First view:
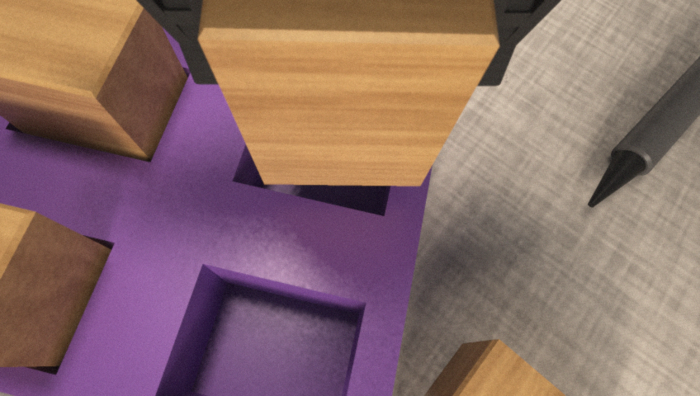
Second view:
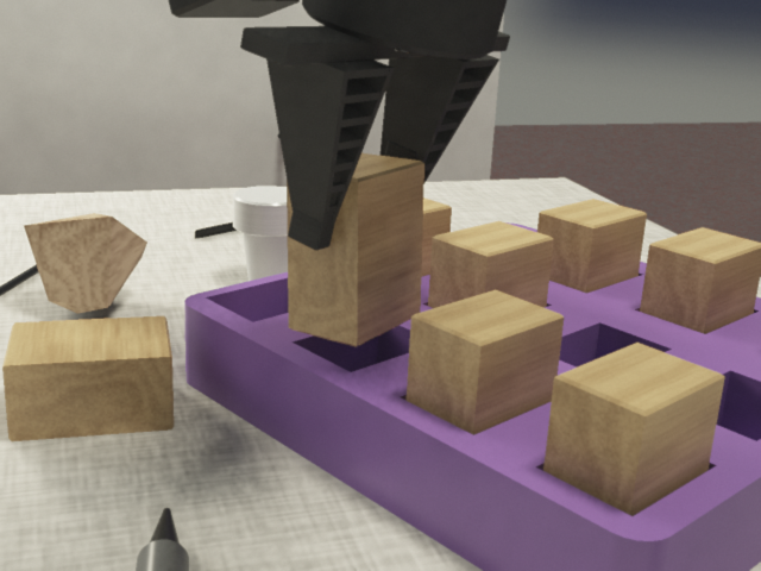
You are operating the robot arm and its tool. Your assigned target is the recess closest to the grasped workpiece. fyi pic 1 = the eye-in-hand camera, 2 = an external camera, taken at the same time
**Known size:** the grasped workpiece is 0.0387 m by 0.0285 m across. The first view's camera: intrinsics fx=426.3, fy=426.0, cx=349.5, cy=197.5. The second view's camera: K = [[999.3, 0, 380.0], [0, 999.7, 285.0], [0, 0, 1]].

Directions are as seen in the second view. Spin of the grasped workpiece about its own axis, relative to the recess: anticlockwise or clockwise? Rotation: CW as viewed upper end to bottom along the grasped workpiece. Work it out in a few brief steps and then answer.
Across its bottom, its midline runs from [325, 315] to [387, 331]
Matched to the recess, that would run from [331, 313] to [382, 333]
So it's rolled about 13° anticlockwise
Final answer: anticlockwise

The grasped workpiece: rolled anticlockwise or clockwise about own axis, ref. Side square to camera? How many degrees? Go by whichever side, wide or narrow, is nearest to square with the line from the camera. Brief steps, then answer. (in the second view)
Across its bottom, its midline runs from [325, 315] to [387, 331]
Square to the camera, that would run from [317, 322] to [394, 323]
So it's rolled about 35° clockwise
Final answer: clockwise, 35°

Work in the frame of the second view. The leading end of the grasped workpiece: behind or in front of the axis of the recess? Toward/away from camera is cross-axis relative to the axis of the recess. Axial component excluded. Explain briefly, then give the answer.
The second view: bottom at [355, 323], recess at [366, 342]
The first view: bottom at [343, 135], recess at [322, 147]
Let g be the gap along the axis, d the offset away from the second view's camera, and s the offset to the right in the second view
s ≈ -3.8 mm
In the second view it looks 6.5 mm out along the axis: 0.92 g + 0.39 d = 6.5
In the first view it looks 5.5 mm across the axis (right is positive): -0.86 d - 0.52 s = 5.5
Solving: g = 8.8 mm, d = -4.1 mm
Final answer: in front

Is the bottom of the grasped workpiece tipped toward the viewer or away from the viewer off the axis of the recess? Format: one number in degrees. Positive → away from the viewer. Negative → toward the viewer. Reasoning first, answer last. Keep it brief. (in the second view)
If it were straight, the grasped workpiece would be seen about 68° from end-on
It's seen about 70° from end-on
Its upper end leans 70 - 68 = 2° away from the viewer, so its bottom points toward the viewer
Final answer: -2

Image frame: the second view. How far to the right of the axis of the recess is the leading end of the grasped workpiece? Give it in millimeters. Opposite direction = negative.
-3.8

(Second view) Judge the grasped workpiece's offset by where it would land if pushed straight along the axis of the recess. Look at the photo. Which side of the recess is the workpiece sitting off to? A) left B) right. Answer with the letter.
A

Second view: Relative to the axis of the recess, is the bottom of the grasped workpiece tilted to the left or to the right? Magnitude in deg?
right, 2°

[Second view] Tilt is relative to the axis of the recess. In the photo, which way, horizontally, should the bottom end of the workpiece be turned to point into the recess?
Left
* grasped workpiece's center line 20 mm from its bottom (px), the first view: [344, 93]
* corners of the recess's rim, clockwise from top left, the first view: [266, 85], [405, 116], [384, 216], [232, 181]
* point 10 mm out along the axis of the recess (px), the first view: [321, 129]
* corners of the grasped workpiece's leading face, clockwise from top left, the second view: [292, 330], [355, 302], [416, 316], [356, 347]
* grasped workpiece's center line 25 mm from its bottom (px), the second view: [356, 253]
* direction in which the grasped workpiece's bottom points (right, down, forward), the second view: [-0.01, 0.95, 0.30]
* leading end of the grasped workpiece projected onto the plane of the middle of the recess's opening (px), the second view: [354, 346]
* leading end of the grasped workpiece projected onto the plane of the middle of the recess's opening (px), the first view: [342, 150]
